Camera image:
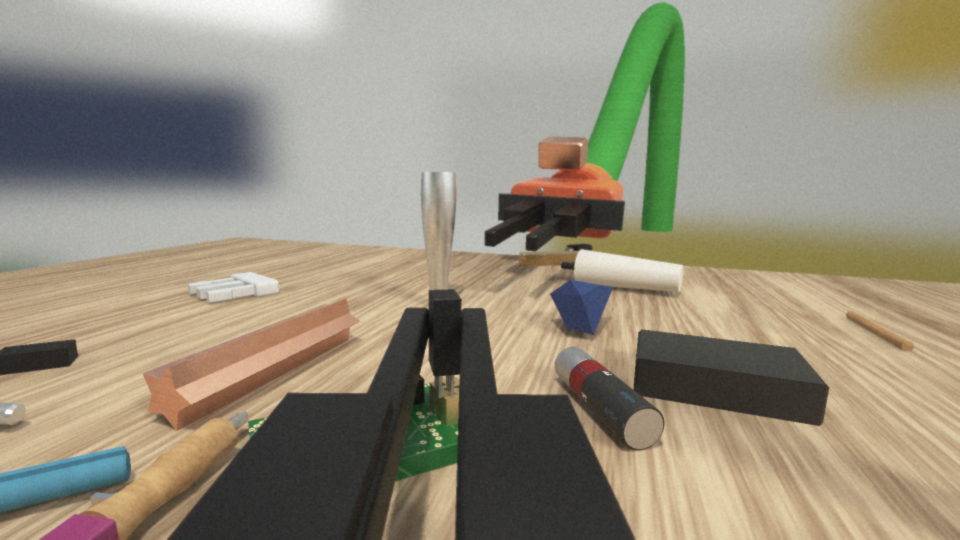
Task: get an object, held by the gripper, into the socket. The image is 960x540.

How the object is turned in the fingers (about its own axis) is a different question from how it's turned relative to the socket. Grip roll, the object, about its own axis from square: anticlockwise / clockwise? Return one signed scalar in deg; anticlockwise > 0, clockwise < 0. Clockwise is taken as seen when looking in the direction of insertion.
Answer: 11

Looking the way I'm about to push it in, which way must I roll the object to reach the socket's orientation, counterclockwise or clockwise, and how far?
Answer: Counterclockwise, 15°.

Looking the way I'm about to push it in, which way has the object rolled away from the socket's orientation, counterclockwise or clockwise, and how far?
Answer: Clockwise, 15°.

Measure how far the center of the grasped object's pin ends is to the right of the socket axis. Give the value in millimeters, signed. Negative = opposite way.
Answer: -2.3

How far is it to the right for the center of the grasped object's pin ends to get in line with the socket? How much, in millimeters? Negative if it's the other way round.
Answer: 2.3

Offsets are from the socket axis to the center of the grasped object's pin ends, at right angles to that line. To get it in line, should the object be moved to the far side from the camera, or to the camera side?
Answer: To the far side from the camera, 2.6 mm.

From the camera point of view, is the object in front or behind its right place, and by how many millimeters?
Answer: In front, 2.6 mm
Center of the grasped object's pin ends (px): (444, 391)
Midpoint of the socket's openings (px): (451, 387)
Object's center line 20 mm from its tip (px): (444, 328)
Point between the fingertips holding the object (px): (445, 322)
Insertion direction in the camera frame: [-0.02, 0.98, 0.20]
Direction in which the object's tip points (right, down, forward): [-0.02, 0.98, 0.20]
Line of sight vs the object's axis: 64 degrees
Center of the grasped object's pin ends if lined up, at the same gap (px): (451, 387)
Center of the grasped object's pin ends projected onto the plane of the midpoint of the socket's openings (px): (444, 391)
